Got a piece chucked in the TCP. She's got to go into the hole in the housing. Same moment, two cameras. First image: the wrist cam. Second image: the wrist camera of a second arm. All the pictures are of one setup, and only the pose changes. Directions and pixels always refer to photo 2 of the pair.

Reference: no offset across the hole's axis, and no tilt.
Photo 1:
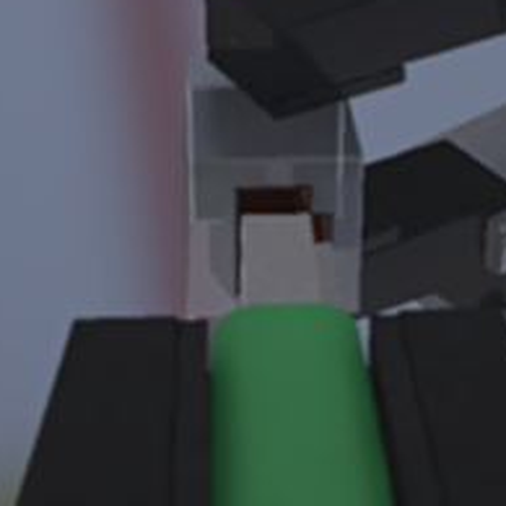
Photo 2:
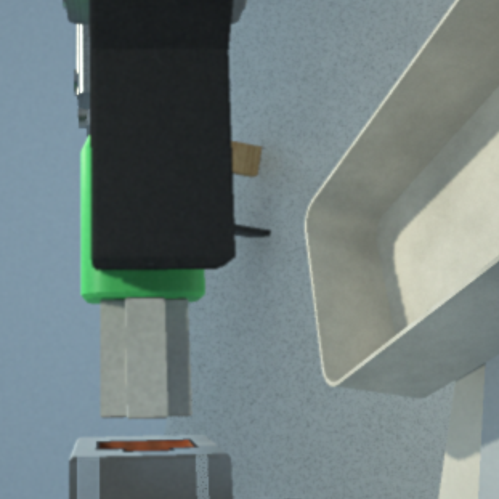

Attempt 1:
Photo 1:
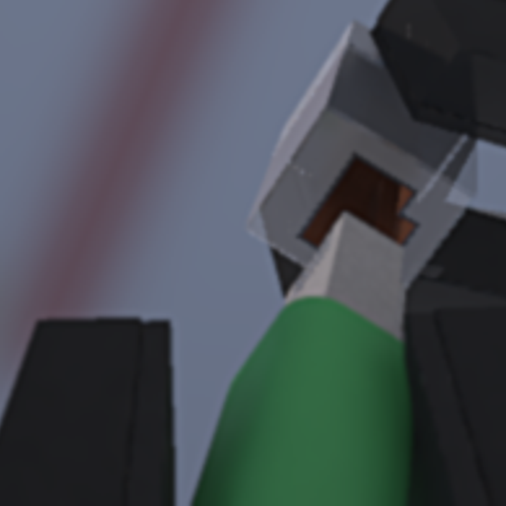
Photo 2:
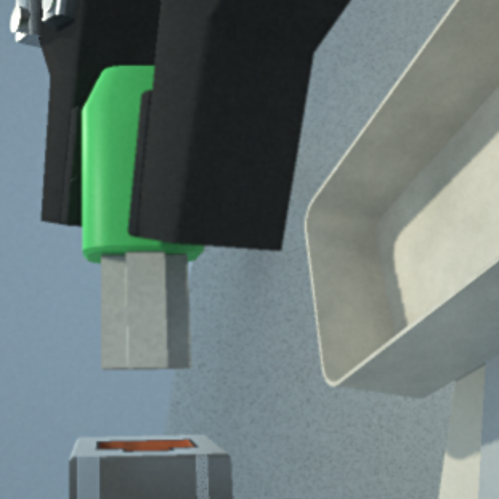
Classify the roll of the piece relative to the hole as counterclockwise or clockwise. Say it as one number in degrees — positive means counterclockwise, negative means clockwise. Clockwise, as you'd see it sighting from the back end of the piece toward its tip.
0
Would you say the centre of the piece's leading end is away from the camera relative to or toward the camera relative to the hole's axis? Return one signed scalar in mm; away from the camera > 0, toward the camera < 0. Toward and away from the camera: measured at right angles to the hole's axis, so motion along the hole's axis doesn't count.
0
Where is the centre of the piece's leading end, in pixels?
(145, 368)
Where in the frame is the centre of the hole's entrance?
(145, 444)
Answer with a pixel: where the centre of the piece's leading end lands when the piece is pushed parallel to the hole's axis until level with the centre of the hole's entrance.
(146, 444)
